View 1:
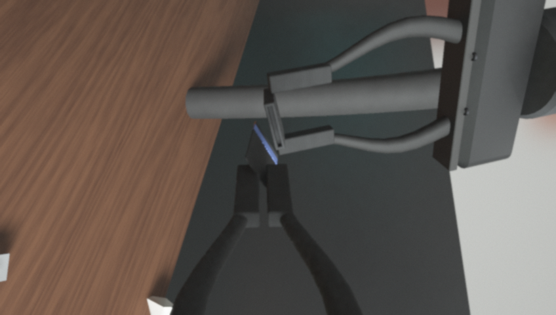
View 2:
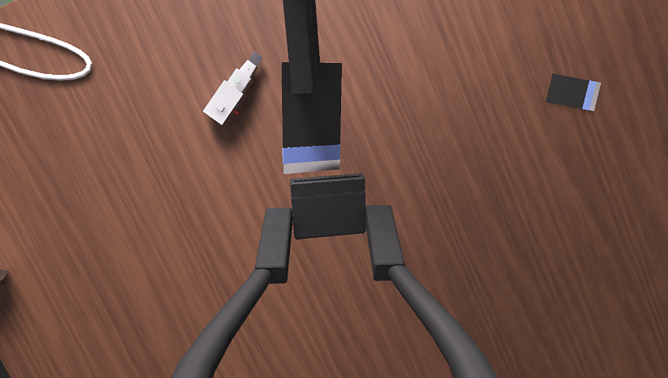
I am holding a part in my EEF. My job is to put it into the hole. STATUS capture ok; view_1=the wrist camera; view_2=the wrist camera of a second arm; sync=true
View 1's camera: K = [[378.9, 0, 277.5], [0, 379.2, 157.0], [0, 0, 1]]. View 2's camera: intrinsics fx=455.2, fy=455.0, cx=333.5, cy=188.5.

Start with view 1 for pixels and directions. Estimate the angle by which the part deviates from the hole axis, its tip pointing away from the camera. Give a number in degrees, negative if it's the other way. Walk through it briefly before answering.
Tip at (266, 139)
30 mm back along its center line: (261, 166)
If it were straight, that would be at (267, 168)
The difference has a component of 2.7 px towards the camera
At about 1.77 px/mm, that's 2.7 / 1.77 = 1.5 mm
Its back end leans asin(1.5 / 30) = 3° that way, so its tip points away from the camera
=> 3

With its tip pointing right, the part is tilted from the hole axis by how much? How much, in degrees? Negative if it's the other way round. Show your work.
Tip at (266, 139)
30 mm back along its center line: (261, 166)
If it were straight, that would be at (267, 168)
The difference has a component of 5.6 px left
At about 2.1 px/mm, that's 5.6 / 2.1 = 2.7 mm
Its back end leans asin(2.7 / 30) = 5° that way, so its tip points right
=> 5

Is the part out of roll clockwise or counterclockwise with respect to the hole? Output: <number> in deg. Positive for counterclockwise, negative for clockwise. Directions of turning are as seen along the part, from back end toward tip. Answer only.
17

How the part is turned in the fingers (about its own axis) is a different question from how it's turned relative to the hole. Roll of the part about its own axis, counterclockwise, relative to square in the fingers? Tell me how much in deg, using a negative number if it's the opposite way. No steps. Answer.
29

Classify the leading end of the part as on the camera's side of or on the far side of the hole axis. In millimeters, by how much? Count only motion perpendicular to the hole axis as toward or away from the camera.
far side, 6.3 mm

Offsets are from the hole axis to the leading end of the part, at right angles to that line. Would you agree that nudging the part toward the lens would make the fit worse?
No

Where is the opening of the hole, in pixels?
(275, 127)

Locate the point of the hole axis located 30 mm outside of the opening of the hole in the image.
(276, 155)

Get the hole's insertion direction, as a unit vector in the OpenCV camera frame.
[-0.04, -0.51, 0.86]

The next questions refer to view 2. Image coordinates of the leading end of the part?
(312, 171)

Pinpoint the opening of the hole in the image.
(327, 178)

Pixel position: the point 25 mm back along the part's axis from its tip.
(312, 106)

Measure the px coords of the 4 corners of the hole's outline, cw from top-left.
(294, 179), (358, 174), (359, 176), (294, 181)

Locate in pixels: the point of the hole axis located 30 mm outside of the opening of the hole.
(323, 99)

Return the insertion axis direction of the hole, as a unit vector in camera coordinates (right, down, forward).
[0.04, 0.94, 0.35]

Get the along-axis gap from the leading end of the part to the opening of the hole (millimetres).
1.2 mm

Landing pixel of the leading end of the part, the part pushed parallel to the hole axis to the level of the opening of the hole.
(312, 174)

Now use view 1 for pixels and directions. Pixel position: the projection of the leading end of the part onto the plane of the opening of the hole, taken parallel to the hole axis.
(266, 138)

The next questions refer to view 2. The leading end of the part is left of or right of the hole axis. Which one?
left

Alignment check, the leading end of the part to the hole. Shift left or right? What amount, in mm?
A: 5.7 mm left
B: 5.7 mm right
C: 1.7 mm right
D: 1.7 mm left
B
